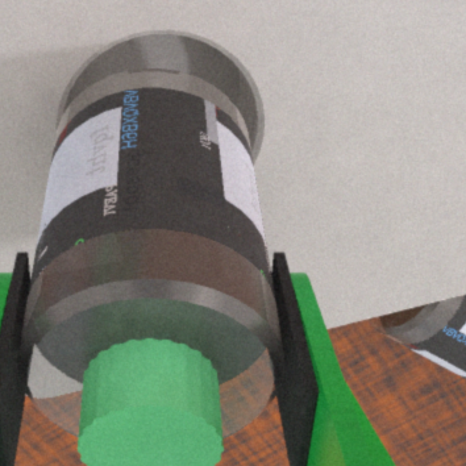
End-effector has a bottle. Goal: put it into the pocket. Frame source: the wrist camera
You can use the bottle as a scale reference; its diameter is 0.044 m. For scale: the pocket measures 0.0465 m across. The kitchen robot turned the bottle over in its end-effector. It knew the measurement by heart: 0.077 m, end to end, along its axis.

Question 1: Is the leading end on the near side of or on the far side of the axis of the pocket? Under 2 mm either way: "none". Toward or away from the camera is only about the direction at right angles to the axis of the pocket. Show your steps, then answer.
Leading end at [152, 146], pocket at [161, 130]
Gap along the axis ≈ 6.4 mm
Pushed straight in, it lands at [150, 134]
Its miss has a component of 2.5 px to the far side
Scale that way ≈ 3.84 px/mm
Offset = 2.5 / 3.84 = 0.7 mm
=> none
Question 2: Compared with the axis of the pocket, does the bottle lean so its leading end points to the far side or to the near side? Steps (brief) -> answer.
If it were straight, the bottle would be seen about 26° from end-on
It's seen about 37° from end-on
Its rear end leans 37 - 26 = 11° to the far side, so its leading end points to the near side
=> near side
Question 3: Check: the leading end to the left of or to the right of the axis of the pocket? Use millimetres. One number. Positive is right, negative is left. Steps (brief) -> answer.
Leading end at [152, 146], pocket at [161, 130]
Gap along the axis ≈ 6.4 mm
Pushed straight in, it lands at [150, 134]
Its miss has a component of 11.0 px left
Scale that way ≈ 4.24 px/mm
Offset = 11.0 / 4.24 = 2.6 mm
=> -2.6
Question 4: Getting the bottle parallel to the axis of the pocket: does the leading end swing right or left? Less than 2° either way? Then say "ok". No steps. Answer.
left
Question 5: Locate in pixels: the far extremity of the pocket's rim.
[173, 214]
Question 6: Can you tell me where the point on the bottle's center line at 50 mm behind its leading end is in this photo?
[151, 313]
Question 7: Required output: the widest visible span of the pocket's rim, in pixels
197 px
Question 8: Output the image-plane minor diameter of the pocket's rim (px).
178 px
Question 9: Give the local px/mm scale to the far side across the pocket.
3.8
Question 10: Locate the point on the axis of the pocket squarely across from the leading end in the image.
[162, 142]
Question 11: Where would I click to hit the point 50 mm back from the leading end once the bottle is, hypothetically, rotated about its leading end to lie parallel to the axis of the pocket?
[169, 272]
